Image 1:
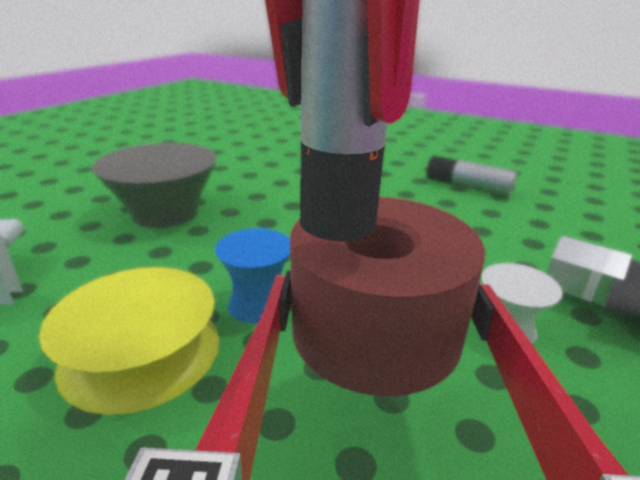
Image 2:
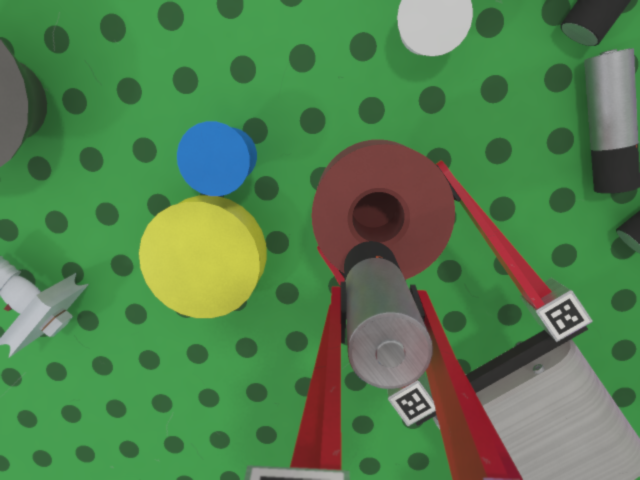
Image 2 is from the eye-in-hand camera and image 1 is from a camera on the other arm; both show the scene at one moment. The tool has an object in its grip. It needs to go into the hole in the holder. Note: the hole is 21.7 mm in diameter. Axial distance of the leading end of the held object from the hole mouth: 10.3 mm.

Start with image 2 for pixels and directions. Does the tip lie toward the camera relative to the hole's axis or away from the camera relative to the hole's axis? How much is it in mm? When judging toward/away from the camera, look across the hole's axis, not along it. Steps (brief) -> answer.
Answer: Image 2: tip at [370, 266], hole at [378, 218]
Image 1: tip at [337, 223], hole at [379, 236]
Let g be the gap along the axis, d the offset away from image 2's camera, and s the offset to the right in image 2
s ≈ -8.3 mm
In image 2 it looks 16.7 mm out along the axis: 0.24 g + 0.97 d + 0.09 s = 16.7
In image 1 it looks 2.5 mm out along the axis: 0.87 g - 0.48 d - 0.12 s = 2.5
Solving: g = 10.3 mm, d = 15.4 mm
Final answer: Away, 15.4 mm
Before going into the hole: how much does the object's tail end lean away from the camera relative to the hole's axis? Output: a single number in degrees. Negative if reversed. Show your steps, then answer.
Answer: If it were straight, the object would be seen about 19° from end-on
It's seen about 18° from end-on
Its tail end leans 19 - 18 = 1° toward the camera, so its tip points away from the camera
Final answer: -1
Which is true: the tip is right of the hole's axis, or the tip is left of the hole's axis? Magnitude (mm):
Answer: Left, 8.3 mm
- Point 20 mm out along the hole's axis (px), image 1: [385, 175]
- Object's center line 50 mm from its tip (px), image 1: [350, 20]
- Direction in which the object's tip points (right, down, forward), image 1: [-0.03, 0.87, 0.50]
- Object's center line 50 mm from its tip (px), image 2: [382, 318]
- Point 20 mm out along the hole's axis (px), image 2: [383, 230]
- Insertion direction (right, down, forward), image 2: [0.04, -0.27, 0.96]
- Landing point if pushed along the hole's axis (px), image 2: [368, 258]
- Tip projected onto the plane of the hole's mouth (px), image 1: [336, 254]
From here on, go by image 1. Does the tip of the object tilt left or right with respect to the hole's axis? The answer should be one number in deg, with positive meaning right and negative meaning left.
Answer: -1
